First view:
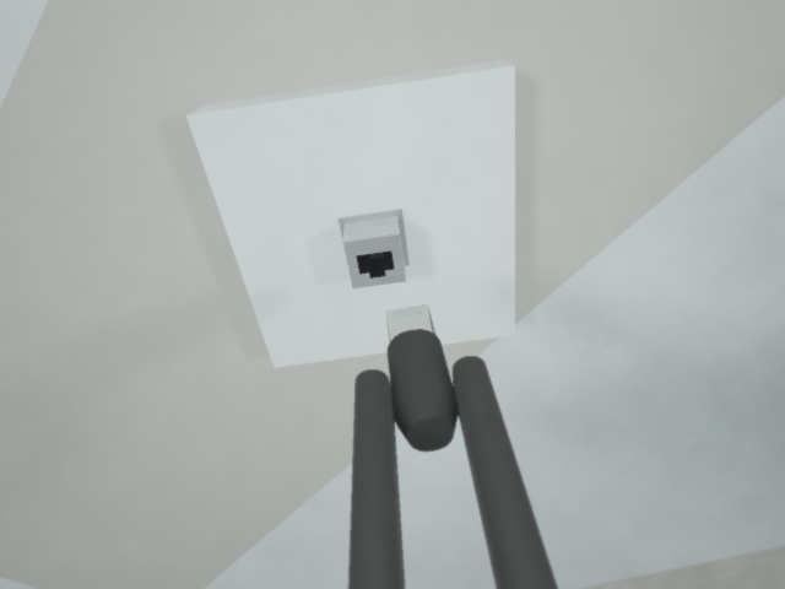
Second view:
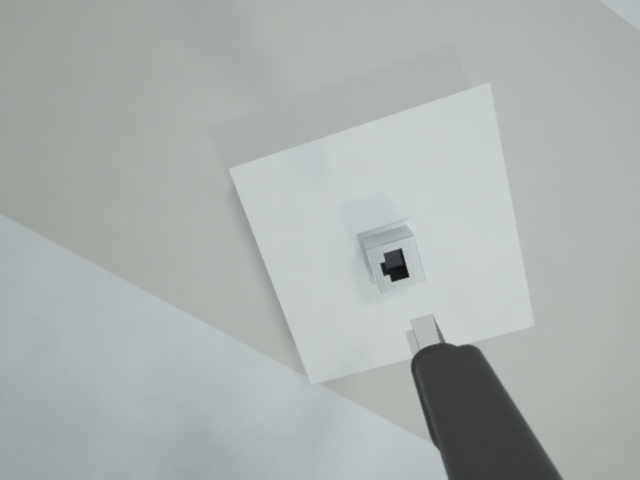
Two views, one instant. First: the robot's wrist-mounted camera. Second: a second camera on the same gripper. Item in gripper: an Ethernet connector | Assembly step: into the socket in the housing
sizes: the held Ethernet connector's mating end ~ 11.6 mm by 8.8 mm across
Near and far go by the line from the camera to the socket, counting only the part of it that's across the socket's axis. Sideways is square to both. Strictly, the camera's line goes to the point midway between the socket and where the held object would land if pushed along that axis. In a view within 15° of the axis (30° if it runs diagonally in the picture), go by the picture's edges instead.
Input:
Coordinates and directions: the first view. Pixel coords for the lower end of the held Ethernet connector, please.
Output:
(408,317)

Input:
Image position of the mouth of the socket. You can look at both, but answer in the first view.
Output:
(375,262)

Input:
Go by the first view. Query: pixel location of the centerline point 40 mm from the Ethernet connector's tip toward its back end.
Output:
(429,427)

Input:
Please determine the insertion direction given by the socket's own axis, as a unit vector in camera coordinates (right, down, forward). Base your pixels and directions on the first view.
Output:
[-0.05, -0.52, 0.85]

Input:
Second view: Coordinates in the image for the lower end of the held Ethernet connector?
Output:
(425,333)

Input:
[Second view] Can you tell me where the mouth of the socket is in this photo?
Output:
(396,265)

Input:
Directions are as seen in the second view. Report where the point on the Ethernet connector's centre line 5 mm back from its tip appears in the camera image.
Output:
(429,343)

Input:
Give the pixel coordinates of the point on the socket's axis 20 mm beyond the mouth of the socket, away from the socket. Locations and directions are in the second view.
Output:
(406,285)

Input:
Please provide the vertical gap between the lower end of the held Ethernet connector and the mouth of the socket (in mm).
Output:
36.4 mm

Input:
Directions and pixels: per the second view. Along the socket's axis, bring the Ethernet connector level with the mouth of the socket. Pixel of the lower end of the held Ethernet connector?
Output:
(403,285)

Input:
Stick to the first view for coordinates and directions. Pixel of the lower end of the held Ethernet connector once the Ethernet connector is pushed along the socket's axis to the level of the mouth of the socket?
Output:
(400,258)

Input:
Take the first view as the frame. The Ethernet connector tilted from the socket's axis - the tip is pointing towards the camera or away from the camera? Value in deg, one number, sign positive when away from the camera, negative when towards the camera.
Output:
-1

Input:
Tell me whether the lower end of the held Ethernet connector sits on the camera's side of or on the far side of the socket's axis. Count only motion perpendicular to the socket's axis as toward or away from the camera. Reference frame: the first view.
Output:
Camera's side

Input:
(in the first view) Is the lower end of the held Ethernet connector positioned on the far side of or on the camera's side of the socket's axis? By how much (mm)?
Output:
Camera's side, 1.0 mm

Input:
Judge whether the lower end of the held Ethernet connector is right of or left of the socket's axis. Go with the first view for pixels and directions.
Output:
Right

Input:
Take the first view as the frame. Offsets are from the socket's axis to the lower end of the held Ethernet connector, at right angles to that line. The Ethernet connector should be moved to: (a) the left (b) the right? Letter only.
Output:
a

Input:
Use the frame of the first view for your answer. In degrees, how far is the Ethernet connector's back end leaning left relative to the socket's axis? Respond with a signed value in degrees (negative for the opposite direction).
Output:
-2

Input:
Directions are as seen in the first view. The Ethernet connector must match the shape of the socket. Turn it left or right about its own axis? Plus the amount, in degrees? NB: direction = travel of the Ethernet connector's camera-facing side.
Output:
0°
